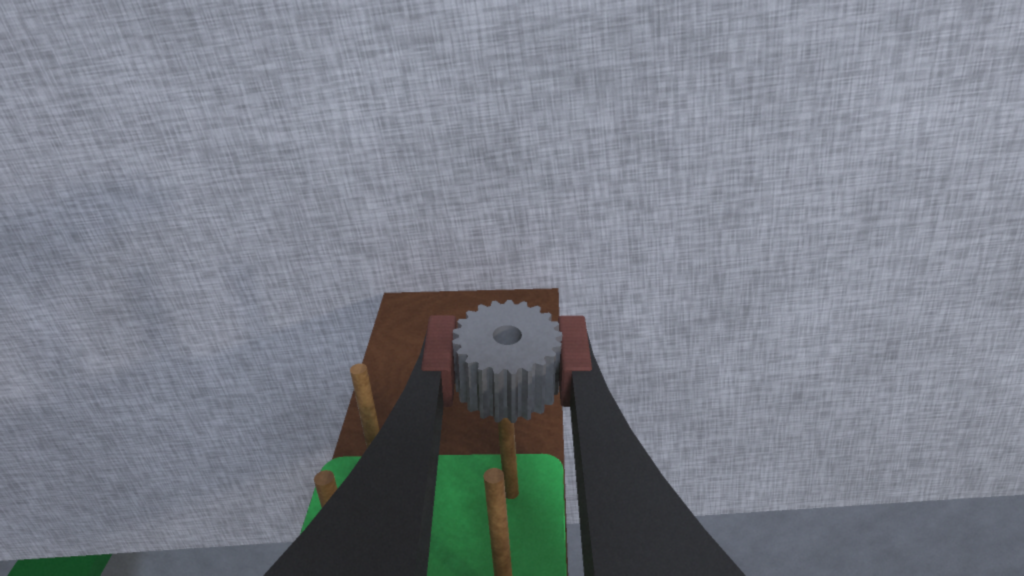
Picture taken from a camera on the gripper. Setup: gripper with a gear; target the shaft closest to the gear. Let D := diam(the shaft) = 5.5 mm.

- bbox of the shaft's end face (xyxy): [483, 468, 503, 483]
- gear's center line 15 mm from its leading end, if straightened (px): [503, 332]
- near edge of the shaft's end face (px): [494, 483]

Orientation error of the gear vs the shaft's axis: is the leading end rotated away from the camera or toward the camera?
away

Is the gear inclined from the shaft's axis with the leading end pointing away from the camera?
yes
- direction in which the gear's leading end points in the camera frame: [0.00, 0.78, 0.63]

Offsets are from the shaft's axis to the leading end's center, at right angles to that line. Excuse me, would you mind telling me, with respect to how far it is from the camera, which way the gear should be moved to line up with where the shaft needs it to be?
Farther from the camera

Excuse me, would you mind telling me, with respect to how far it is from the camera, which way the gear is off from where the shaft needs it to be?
Too near the camera
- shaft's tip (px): [493, 475]
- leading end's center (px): [507, 383]

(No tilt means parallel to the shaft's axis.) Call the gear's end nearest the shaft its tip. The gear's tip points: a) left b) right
a

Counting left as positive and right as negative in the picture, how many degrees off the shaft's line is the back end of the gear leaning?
-3°
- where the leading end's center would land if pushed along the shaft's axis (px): [515, 489]

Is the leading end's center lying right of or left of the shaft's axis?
right

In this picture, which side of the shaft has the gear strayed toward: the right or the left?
It has strayed toward the right.
